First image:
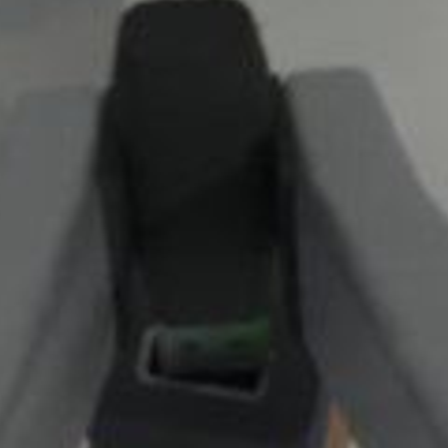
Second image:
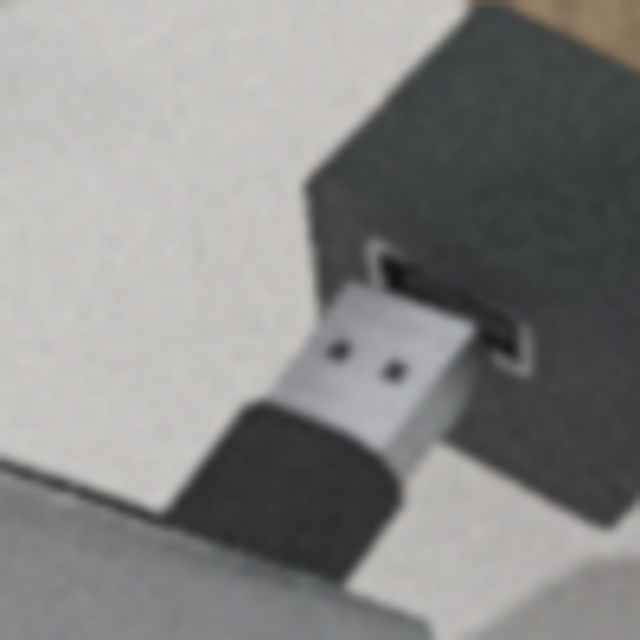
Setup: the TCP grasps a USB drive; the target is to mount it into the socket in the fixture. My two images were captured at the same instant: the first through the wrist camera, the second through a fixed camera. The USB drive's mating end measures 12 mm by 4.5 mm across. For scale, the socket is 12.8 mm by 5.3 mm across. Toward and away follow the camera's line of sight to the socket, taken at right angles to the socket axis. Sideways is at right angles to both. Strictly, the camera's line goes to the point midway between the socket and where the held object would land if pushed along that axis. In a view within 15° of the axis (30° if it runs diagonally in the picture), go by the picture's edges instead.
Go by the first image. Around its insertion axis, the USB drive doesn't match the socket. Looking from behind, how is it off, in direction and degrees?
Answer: Counter-clockwise by 15°
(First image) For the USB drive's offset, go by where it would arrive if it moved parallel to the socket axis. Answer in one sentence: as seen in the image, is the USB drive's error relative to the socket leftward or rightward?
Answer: Its error is rightward.
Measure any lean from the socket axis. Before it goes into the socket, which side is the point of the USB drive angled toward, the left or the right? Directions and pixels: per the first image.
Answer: It's angled toward the left.
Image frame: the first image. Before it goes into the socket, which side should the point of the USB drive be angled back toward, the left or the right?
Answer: It should be angled back toward the right.
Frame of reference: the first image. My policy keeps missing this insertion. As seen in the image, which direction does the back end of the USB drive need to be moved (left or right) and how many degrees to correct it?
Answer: Left, 2 degrees
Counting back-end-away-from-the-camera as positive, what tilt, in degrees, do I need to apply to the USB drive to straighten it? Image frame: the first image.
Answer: -10 degrees
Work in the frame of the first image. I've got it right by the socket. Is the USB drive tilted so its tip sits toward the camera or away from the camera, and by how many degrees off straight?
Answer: Tip toward the camera, 10°
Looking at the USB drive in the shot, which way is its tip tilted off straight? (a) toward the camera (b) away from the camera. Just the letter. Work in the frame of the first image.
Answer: a
